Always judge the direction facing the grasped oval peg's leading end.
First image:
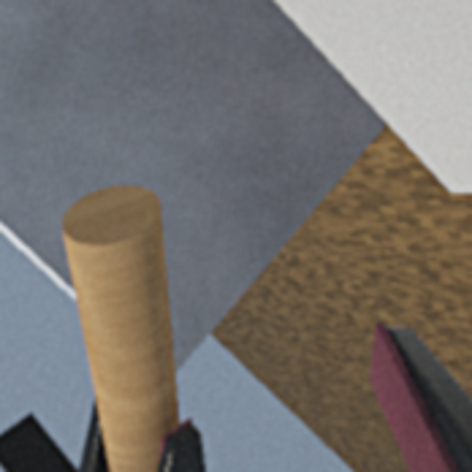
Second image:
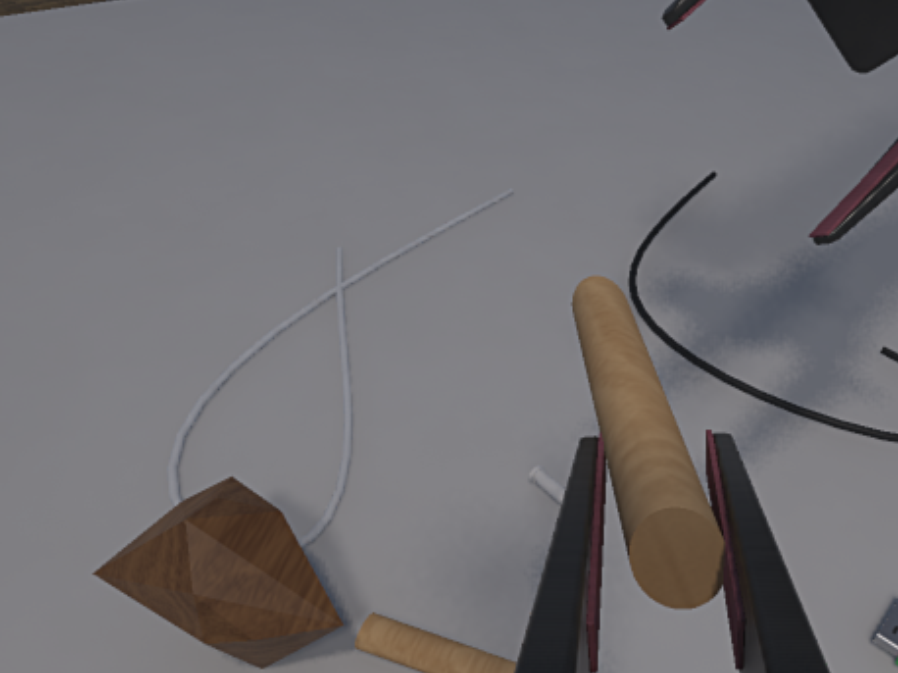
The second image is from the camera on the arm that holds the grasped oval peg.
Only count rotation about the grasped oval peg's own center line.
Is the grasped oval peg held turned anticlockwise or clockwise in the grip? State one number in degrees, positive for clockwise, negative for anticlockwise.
18
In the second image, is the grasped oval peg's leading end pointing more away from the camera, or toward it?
Away
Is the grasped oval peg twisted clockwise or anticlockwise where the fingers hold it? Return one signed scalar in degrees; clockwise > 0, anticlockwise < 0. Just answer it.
18
